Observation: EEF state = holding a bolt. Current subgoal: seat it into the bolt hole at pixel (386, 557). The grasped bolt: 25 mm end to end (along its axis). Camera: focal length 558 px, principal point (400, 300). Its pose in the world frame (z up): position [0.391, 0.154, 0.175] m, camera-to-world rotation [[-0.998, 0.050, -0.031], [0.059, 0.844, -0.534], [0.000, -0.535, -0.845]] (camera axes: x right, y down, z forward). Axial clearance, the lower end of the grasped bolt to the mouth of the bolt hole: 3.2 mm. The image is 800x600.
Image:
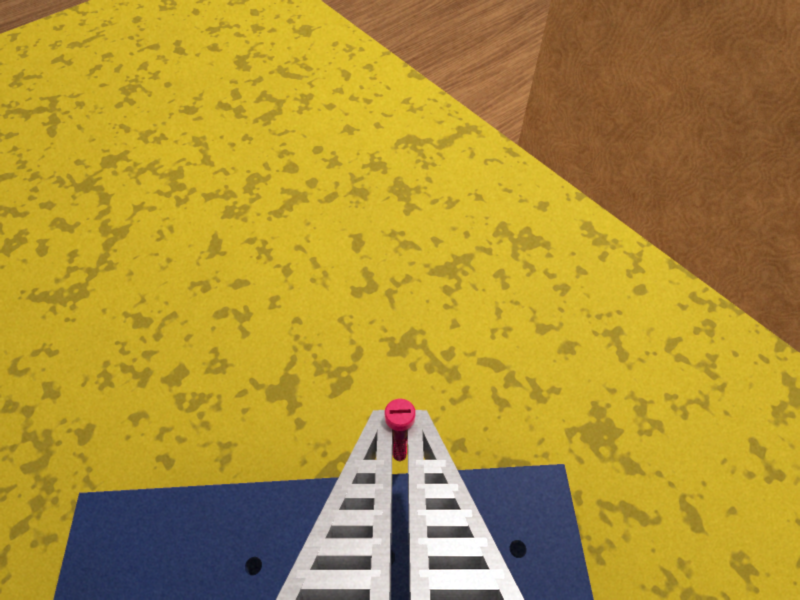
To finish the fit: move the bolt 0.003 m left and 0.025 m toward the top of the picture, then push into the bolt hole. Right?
Not yet. That move goes the wrong way. Tilt the bolt's rear end 8 degrees toward the bottom of the picture, pivoting on its tip. Shift the bolt 0.003 m left and 0.025 m toward the bottom of the picture. Then guide it straight in.
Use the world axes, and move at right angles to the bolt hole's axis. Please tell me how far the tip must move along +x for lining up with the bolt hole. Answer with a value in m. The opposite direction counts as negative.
0.005
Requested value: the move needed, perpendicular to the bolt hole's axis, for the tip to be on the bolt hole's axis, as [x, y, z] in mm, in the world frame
[4.8, 25.2, 0.0]
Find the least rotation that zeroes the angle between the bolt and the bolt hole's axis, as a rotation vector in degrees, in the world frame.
[-7, 1, 0]
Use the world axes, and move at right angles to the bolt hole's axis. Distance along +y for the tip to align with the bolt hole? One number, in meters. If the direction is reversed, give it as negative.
0.025
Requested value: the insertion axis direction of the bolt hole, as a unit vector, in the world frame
[0.00, 0.00, -1.00]
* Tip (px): (399, 454)
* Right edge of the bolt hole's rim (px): (395, 557)
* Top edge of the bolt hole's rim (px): (386, 548)
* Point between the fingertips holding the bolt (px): (400, 418)
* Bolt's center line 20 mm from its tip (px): (400, 420)
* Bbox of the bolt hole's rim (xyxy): [378, 548, 395, 566]
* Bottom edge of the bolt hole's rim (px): (386, 566)
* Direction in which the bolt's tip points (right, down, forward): [0.00, 0.64, 0.77]
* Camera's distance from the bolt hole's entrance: 15.7 cm
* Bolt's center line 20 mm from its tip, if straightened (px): (399, 430)
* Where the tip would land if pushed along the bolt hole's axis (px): (399, 458)
